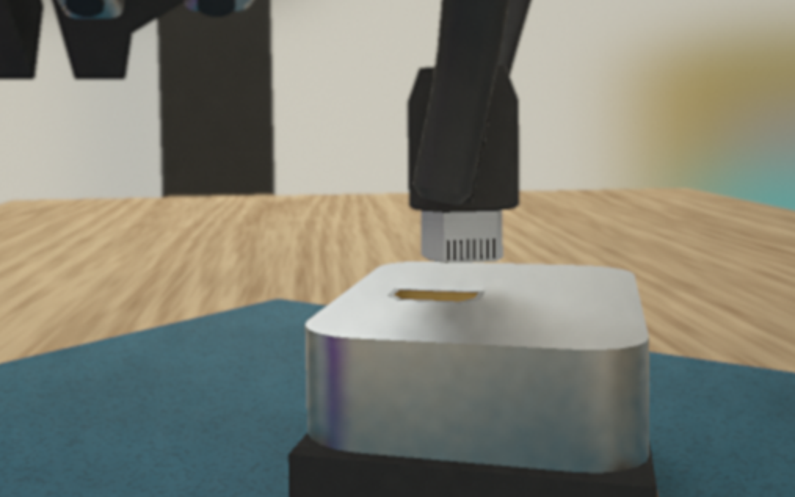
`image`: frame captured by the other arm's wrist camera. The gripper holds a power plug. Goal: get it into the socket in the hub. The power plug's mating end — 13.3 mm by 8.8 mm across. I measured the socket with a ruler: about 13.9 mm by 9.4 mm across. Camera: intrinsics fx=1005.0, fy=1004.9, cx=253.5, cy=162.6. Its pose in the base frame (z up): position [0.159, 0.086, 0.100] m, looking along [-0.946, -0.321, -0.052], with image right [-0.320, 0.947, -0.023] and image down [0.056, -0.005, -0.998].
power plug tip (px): (464, 258)
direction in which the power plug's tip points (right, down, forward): [0.02, 1.00, 0.05]
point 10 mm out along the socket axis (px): (433, 237)
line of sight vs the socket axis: 79.4°
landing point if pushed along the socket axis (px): (464, 290)

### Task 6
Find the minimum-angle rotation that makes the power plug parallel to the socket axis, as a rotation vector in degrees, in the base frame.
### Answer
[0, 0, 0]

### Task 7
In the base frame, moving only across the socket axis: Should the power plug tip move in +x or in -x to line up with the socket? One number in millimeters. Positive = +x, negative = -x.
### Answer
6.0

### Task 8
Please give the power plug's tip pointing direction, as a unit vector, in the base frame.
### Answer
[0.00, 0.00, -1.00]

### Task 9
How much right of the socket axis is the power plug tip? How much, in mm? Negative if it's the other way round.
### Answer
5.2

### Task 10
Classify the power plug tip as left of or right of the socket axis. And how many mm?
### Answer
5.2 mm right

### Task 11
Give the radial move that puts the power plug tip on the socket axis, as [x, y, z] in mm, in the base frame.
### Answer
[6.0, -4.4, 0.0]

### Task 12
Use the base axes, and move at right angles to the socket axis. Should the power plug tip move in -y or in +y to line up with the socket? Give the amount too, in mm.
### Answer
4.4 mm -y

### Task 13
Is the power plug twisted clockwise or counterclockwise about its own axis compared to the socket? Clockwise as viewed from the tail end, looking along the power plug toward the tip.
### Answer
counterclockwise

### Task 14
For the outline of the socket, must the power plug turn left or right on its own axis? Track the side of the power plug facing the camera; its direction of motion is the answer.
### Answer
left

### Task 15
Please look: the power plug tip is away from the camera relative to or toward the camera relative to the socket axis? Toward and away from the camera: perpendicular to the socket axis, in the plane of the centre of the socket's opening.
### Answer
away

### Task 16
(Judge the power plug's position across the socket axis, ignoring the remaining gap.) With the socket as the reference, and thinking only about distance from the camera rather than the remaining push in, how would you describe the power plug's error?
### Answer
Further from the camera than the target
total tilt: 0.0°
